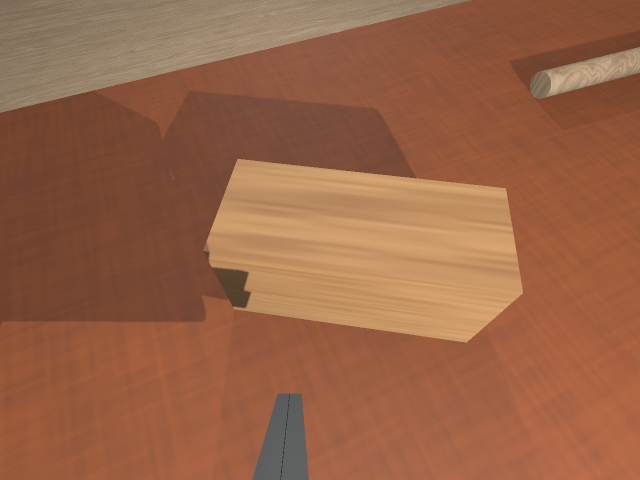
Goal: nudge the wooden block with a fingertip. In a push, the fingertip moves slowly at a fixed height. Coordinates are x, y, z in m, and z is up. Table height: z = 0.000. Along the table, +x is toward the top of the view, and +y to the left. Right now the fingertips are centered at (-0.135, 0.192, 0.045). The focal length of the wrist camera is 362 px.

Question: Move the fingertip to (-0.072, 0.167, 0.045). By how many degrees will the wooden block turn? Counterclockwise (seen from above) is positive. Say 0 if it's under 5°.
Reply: 0

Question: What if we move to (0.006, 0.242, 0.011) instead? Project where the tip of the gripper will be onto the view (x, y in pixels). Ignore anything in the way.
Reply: (225, 172)
